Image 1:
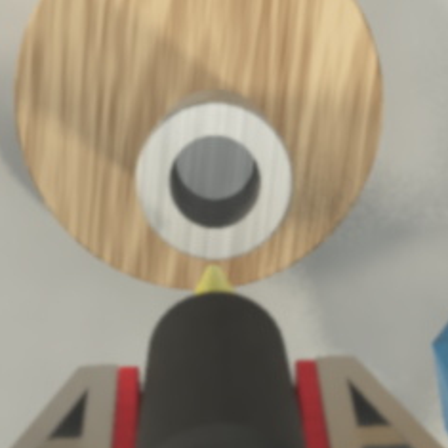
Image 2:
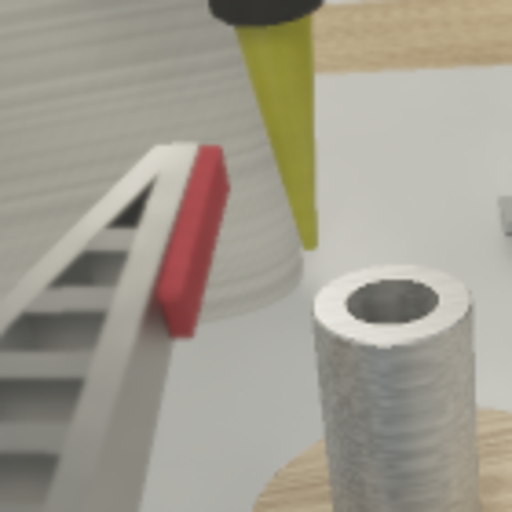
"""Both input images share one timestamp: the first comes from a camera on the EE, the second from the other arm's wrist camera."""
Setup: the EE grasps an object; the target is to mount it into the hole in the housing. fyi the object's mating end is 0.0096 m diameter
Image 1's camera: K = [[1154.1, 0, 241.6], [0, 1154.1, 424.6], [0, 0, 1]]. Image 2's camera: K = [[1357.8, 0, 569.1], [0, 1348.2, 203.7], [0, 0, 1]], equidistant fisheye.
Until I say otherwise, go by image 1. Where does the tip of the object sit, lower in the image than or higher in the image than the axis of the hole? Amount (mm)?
10.0 mm lower

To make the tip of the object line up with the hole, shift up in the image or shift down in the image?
up

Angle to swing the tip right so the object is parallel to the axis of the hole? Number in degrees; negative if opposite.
1

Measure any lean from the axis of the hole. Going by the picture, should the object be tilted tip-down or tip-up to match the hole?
tip-down

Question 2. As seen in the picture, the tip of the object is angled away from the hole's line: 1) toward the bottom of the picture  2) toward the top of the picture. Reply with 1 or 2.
2

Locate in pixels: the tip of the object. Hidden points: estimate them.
x=213, y=271

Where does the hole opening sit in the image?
x=214, y=182

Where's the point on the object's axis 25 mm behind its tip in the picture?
x=216, y=334

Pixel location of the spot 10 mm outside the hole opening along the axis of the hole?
x=214, y=191

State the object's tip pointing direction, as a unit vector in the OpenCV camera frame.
[-0.03, -0.39, 0.92]

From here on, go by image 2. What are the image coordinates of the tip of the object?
x=310, y=247

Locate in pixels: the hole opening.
x=391, y=301

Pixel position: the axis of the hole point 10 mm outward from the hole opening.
x=387, y=232

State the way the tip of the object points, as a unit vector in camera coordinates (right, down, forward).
[0.06, 0.88, 0.47]

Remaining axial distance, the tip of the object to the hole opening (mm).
10.0 mm

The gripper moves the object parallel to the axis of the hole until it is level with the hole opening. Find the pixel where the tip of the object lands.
x=317, y=316

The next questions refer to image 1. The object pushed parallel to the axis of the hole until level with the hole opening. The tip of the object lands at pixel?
x=213, y=258

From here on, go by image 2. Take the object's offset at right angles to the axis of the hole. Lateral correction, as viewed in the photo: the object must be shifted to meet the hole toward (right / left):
Right

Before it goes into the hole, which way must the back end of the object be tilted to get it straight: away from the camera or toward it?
The back end must be tilted 2° away from the camera.

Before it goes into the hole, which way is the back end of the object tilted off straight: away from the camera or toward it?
The back end is tilted 2° toward the camera.
